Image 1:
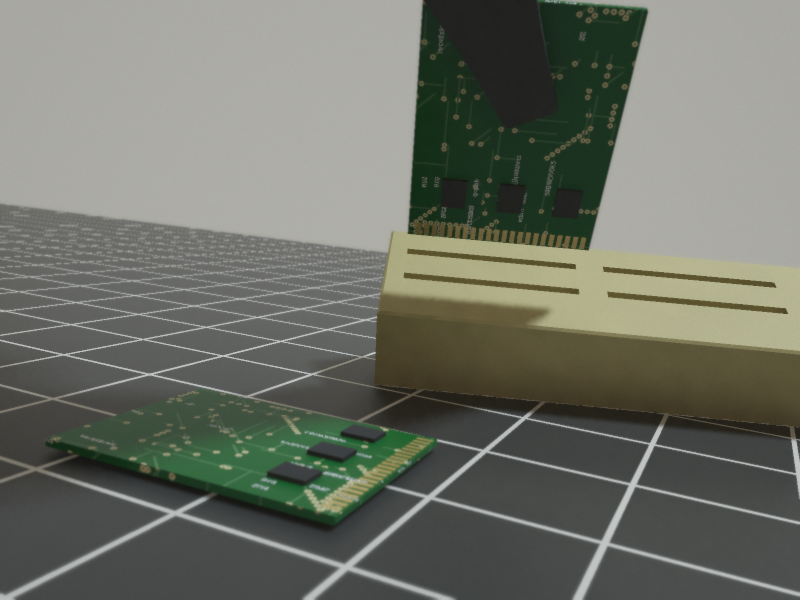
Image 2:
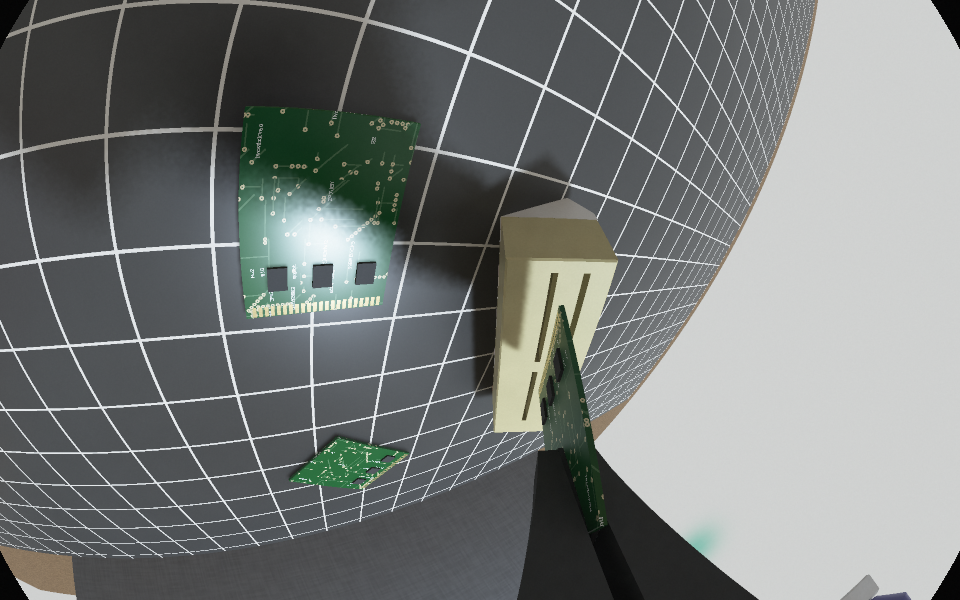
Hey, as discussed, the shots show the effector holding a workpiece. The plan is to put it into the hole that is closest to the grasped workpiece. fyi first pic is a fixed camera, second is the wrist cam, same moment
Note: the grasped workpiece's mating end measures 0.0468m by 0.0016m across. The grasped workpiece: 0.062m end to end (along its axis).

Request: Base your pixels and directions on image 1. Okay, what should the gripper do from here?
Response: It's lined up and straight, so guide it straight in.
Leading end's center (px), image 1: (497, 240)
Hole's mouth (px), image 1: (491, 283)
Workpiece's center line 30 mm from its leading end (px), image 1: (513, 136)
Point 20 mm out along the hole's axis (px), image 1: (500, 222)
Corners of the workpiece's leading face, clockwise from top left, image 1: (409, 231), (586, 247), (587, 250), (409, 234)
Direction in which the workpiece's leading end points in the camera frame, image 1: [-0.05, 0.77, 0.64]
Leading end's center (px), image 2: (549, 354)
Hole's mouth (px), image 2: (545, 323)
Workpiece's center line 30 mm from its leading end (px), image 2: (561, 434)
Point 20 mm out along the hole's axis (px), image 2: (552, 367)
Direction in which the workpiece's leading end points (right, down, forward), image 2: [0.00, -0.68, 0.73]
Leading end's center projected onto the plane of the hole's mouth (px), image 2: (544, 323)
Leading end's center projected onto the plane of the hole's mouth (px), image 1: (490, 284)
